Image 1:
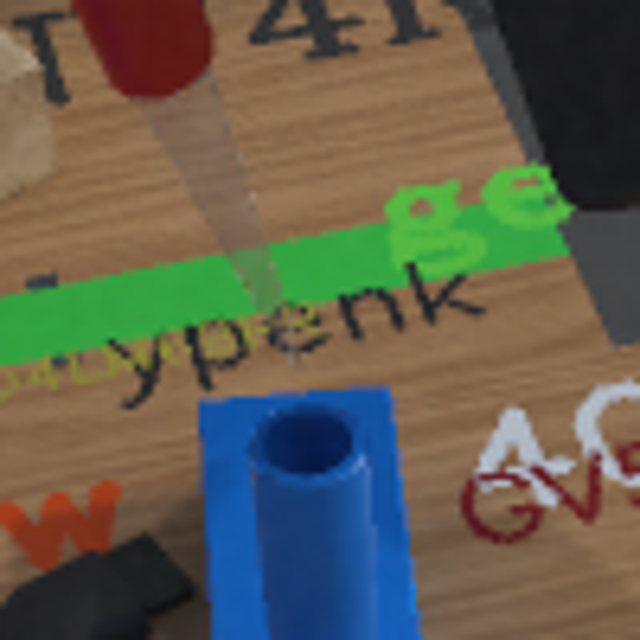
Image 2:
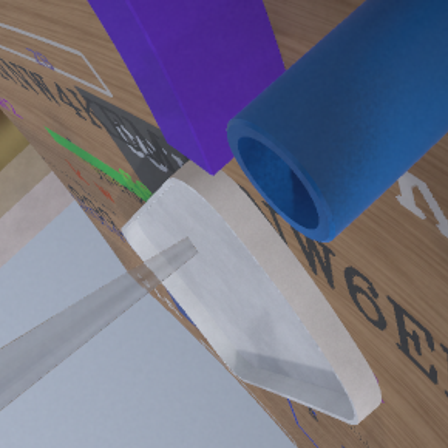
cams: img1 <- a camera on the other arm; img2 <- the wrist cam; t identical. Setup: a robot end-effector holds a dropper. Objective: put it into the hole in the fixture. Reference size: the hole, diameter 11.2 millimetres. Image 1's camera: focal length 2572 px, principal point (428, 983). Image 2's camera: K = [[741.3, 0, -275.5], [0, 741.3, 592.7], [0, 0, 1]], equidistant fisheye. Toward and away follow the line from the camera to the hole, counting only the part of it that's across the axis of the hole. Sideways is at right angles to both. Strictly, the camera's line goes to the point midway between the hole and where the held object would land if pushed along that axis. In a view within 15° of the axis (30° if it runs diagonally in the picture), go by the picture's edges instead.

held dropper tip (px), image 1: (297, 363)
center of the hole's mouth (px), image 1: (307, 443)
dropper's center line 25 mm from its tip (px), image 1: (235, 222)
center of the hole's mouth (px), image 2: (278, 183)
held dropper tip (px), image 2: (193, 244)
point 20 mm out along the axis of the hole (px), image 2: (140, 304)
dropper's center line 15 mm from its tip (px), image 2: (76, 325)
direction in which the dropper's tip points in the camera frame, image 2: [0.57, -0.38, -0.73]
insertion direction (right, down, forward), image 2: [0.63, -0.56, -0.53]
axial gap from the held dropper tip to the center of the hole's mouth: 11.9 mm
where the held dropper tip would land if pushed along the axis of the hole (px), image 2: (273, 173)
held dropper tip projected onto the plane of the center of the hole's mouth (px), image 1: (303, 436)
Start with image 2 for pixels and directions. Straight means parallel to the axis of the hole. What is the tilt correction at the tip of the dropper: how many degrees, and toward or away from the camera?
14° away from the camera
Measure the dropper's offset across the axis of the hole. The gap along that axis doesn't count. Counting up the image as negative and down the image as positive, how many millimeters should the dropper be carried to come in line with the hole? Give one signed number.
+1.0 mm
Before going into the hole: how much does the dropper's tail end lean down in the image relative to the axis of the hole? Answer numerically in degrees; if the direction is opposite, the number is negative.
-6
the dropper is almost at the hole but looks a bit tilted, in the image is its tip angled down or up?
its tip is angled down.
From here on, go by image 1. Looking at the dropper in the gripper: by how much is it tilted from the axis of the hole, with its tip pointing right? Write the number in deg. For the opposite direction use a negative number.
13
